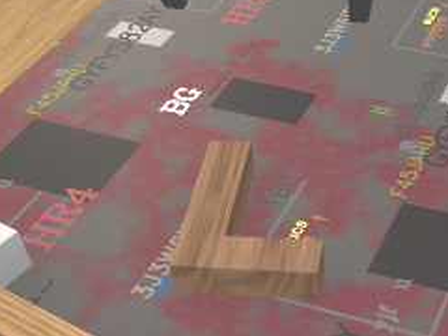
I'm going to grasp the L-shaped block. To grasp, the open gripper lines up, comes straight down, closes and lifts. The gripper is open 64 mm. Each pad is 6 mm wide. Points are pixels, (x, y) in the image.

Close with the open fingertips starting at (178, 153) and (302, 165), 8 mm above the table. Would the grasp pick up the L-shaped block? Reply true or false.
true
